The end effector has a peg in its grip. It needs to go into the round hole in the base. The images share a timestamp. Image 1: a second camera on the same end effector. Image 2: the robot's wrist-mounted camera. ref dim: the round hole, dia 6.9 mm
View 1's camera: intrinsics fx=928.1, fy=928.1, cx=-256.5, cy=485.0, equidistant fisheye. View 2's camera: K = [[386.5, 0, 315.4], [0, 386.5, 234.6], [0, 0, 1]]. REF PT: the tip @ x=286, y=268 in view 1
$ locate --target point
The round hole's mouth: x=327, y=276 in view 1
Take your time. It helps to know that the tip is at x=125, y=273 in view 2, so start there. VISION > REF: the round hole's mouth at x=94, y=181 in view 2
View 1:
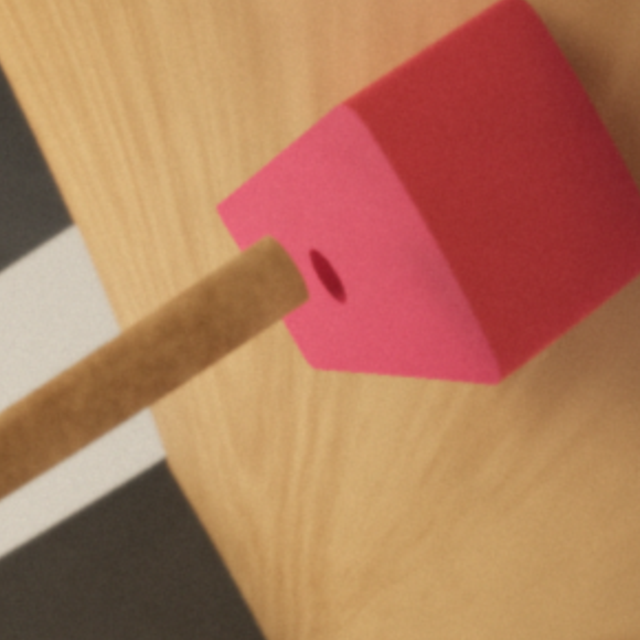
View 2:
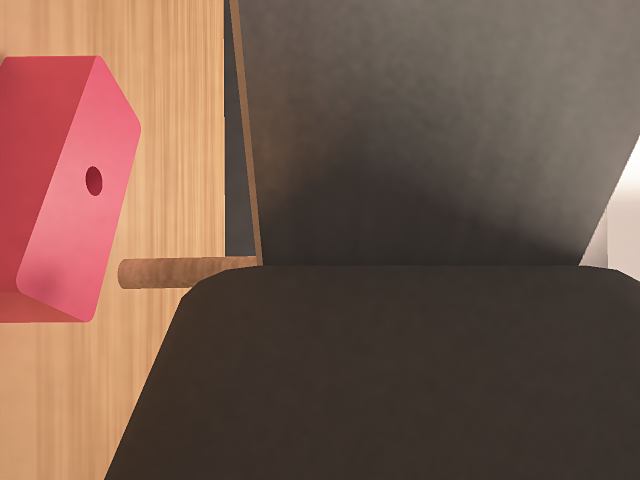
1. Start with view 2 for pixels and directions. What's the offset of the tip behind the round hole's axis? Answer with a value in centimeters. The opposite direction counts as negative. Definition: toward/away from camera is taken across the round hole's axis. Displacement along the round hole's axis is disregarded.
-0.60
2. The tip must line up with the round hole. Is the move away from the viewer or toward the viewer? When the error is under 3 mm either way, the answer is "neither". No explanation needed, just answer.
away
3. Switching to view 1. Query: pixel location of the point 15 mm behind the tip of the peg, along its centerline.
x=146, y=362
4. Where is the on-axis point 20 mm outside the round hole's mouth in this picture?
x=181, y=371
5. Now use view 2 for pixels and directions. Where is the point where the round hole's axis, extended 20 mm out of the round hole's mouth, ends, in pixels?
x=180, y=180
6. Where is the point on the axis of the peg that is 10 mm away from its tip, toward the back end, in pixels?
x=170, y=272
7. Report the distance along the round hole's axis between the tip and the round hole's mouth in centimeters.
0.98 cm
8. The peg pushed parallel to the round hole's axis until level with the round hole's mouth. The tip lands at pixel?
x=80, y=274
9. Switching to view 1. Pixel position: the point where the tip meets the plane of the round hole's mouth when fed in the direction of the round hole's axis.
x=371, y=211
